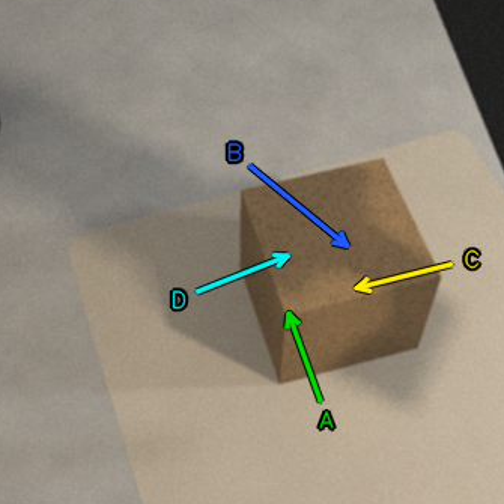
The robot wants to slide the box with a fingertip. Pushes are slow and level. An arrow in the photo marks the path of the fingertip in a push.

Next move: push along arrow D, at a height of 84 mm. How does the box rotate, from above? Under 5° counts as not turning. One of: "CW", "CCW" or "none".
none
